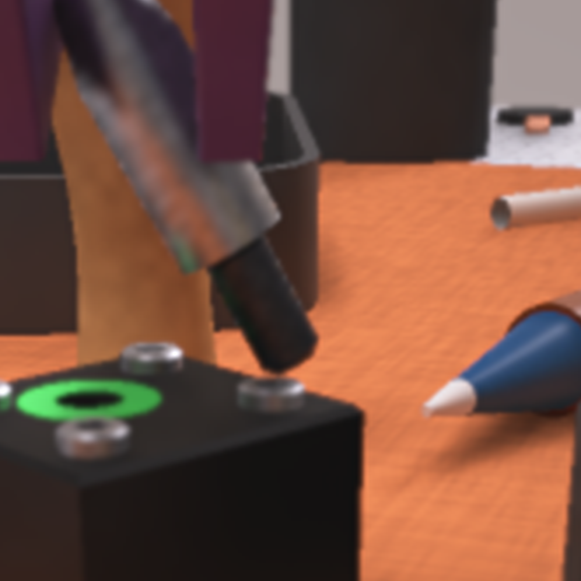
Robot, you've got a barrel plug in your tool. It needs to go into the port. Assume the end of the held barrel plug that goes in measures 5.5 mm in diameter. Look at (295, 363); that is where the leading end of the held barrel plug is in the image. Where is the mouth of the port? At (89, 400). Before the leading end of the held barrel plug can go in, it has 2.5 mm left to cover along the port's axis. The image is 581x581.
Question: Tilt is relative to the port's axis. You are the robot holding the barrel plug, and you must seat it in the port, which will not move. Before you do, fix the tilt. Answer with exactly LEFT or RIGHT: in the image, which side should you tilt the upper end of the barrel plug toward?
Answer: RIGHT
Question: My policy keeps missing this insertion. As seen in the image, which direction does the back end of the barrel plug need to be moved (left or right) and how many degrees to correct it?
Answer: Right, 29 degrees
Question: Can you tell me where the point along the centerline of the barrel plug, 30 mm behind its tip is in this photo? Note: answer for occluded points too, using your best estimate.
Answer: (107, 21)
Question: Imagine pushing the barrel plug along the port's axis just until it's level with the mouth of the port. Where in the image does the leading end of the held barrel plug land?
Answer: (295, 392)
